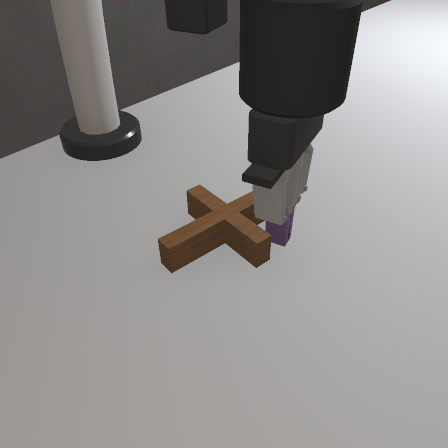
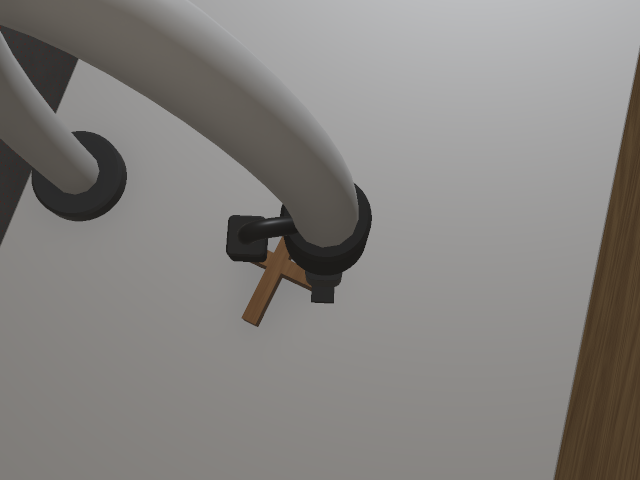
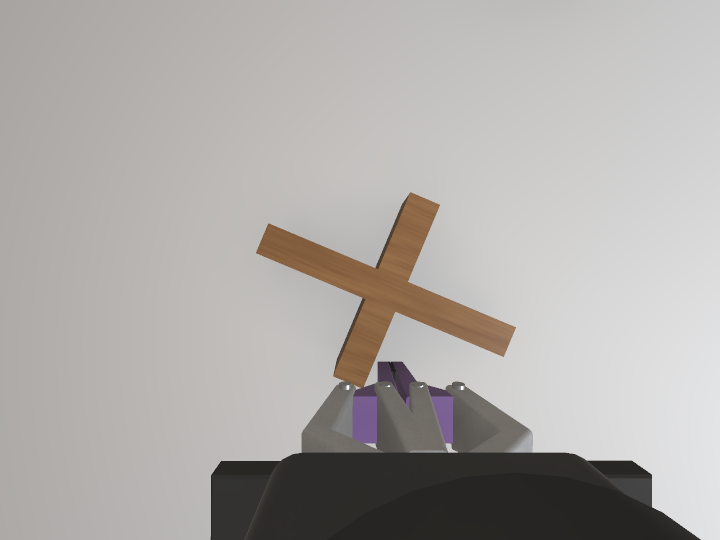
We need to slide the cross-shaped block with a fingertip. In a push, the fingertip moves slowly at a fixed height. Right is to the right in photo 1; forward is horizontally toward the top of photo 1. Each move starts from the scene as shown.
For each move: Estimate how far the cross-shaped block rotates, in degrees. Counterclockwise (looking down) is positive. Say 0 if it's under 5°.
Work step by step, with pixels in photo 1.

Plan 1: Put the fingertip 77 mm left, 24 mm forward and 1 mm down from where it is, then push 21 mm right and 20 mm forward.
Center of mass: (226, 223)
Path: (183, 222) to (209, 207)
Looking along the push, its line passes 29 mm left of the center of mass.
Pushing on the left turns it clockwise.
Answer: -22

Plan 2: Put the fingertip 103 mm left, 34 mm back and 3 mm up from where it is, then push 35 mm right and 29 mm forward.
Center of mass: (226, 223)
Path: (142, 267) to (191, 240)
Looking along the push, its line passes 1 mm right of the center of mass.
That leaves almost no lever to turn it.
Answer: 0

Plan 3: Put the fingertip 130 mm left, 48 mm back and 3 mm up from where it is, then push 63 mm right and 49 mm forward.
Center of mass: (226, 223)
Path: (100, 282) to (192, 236)
Looking along the push, its line passes 3 mm left of the center of mass.
That leaves almost no lever to turn it.
Answer: 0

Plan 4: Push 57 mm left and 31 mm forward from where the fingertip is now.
Center of mass: (226, 223)
Path: (277, 238) to (207, 215)
Looking along the push, its line passes 3 mm right of the center of mass.
The fingertip meets that side 68° from head-on, so it slides along it, and the force ends up right of the center of mass.
That turns it counterclockwise.
Answer: 19

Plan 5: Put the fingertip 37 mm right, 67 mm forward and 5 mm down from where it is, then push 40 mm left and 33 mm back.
Center of mass: (226, 223)
Path: (310, 194) to (270, 216)
Looking along the push, its line passes 12 mm left of the center of mass.
The fingertip meets that side 84° from head-on, so it slides along it, and the force ends up near the center of mass.
Answer: 0
